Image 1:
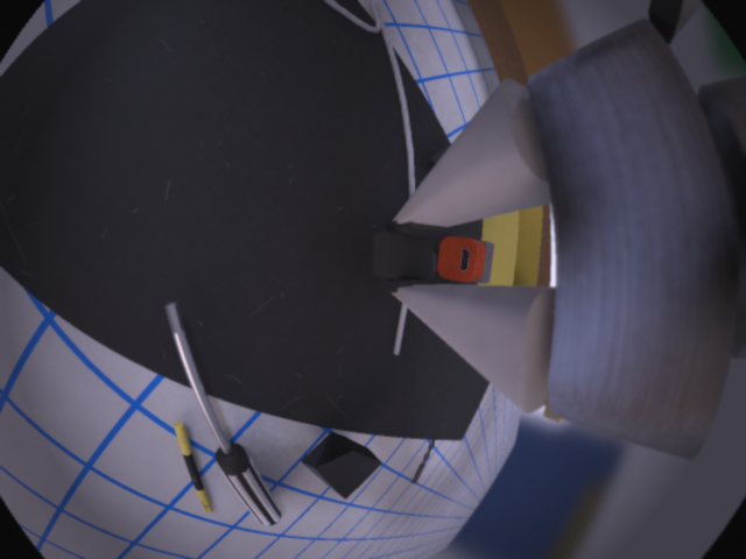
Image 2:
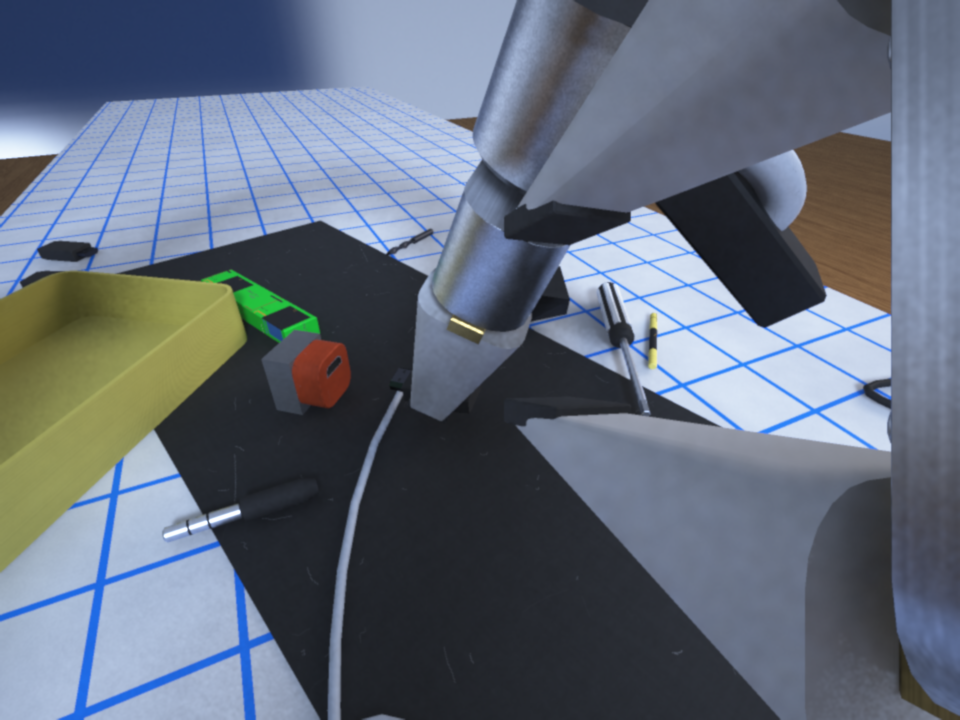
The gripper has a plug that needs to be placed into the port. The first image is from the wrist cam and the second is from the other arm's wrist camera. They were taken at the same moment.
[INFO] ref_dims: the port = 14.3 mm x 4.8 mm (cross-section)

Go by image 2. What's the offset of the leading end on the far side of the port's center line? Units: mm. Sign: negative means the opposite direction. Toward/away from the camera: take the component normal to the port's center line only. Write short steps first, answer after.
Image 2: leading end at (395, 377), port at (333, 365)
Image 1: leading end at (433, 263), port at (464, 259)
Let g be the gap along the axis, d the offset away from image 2's camera, and s the offset downward in image 2
s ≈ 0.5 mm
In image 2 it looks 31.5 mm out along the axis: 0.88 g + 0.48 d = 31.5
In image 1 it looks 4.3 mm across the axis (down is positive): 0.78 d - 0.63 s = 4.3
Solving: g = 32.6 mm, d = 5.9 mm
Answer: 5.9
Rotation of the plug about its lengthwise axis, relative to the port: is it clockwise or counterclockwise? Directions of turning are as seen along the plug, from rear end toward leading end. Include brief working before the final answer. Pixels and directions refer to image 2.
Across its leading end, its midline runs from (389, 386) to (400, 368)
Matched to the port, that would run from (388, 384) to (401, 369)
So it's rolled about 9° counterclockwise
Answer: Counterclockwise
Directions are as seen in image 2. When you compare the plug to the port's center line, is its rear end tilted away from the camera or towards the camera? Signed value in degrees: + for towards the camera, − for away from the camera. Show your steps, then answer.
Leading end at (395, 377)
30 mm back along its center line: (448, 388)
If it were straight, that would be at (449, 386)
The difference has a component of 0.7 px towards the camera
At about 0.54 px/mm, that's 0.7 / 0.54 = 1.3 mm
Its rear end leans asin(1.3 / 30) = 2° that way, so its leading end points away from the camera
Answer: 2
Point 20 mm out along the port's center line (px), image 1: (450, 257)
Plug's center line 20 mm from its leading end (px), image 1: (413, 259)
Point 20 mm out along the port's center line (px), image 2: (368, 371)
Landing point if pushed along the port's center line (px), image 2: (339, 367)
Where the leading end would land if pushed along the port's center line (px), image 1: (458, 265)
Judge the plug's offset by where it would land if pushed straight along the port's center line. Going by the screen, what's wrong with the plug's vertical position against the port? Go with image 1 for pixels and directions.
It's low
